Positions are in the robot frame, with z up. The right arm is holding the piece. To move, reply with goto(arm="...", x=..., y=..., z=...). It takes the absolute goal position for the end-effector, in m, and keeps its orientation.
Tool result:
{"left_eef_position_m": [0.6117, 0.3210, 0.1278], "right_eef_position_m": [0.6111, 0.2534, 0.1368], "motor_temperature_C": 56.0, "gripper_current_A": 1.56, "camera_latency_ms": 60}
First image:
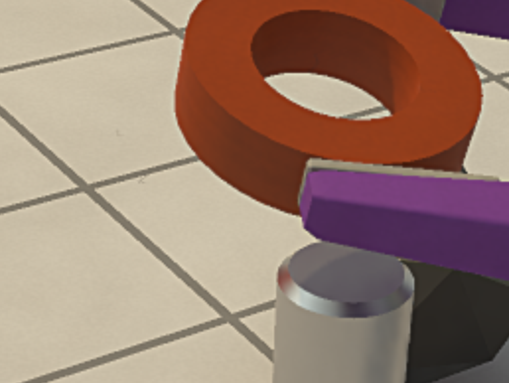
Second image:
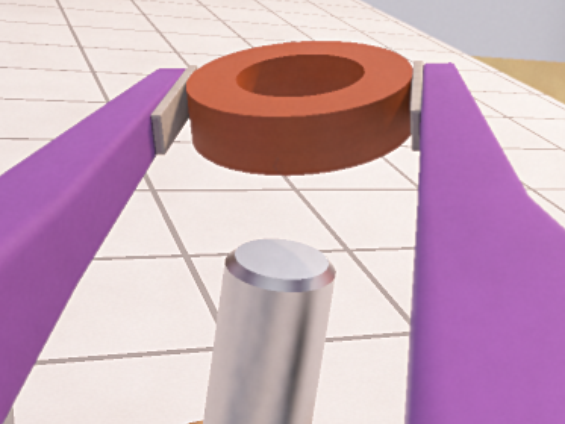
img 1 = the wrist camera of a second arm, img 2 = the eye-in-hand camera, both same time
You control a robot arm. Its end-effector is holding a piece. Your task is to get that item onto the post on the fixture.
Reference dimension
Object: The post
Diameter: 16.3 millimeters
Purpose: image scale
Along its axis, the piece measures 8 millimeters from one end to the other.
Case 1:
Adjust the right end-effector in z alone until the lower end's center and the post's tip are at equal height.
goto(arm="right", x=0.6111, y=0.2534, z=0.1181)
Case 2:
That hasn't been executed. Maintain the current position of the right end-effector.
goto(arm="right", x=0.6111, y=0.2534, z=0.1368)
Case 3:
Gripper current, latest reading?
1.56 A
